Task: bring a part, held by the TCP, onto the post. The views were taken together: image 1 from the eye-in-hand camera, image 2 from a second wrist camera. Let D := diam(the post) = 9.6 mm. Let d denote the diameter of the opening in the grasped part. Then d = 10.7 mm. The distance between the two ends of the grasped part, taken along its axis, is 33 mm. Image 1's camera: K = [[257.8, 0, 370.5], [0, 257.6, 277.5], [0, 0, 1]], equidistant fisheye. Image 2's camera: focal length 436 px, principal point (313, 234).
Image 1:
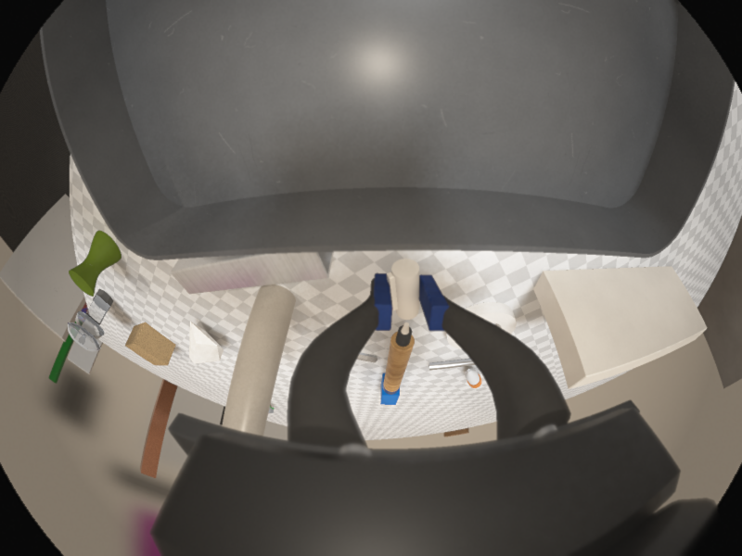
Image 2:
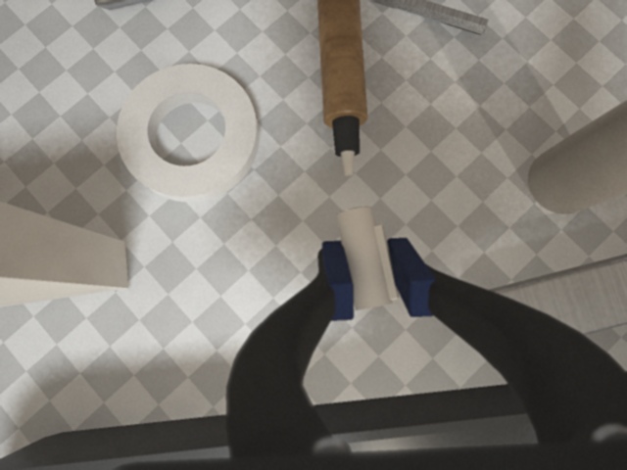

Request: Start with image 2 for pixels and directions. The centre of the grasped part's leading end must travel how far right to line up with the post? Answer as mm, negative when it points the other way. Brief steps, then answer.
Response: Leading end at (353, 211), post at (348, 174)
Gap along the axis ≈ 12.7 mm
Pushed straight on, it lands at (351, 175)
Its miss has a component of 2.6 px right
Scale that way ≈ 2.91 px/mm
Offset = 2.6 / 2.91 = 0.9 mm
Final answer: -0.9
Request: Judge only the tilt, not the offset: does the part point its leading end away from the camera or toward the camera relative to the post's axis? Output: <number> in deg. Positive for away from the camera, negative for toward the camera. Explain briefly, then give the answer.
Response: If it were straight, the part would be seen about 78° from end-on
It's seen about 80° from end-on
Its rear end leans 80 - 78 = 2° away from the camera, so its leading end points toward the camera
Final answer: -2
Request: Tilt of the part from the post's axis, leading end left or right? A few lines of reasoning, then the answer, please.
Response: Leading end at (353, 211)
30 mm back along its center line: (372, 298)
If it were straight, that would be at (359, 299)
The difference has a component of 13.2 px right
At about 3.04 px/mm, that's 13.2 / 3.04 = 4.3 mm
Its rear end leans asin(4.3 / 30) = 8° that way, so its leading end points left
Final answer: left
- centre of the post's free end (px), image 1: (406, 324)
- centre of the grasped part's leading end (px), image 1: (407, 310)
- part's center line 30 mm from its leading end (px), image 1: (405, 272)
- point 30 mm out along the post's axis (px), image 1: (413, 292)
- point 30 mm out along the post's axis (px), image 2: (354, 261)
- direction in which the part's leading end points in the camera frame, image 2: [-0.19, -0.97, 0.15]
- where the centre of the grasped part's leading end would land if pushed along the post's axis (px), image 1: (404, 322)
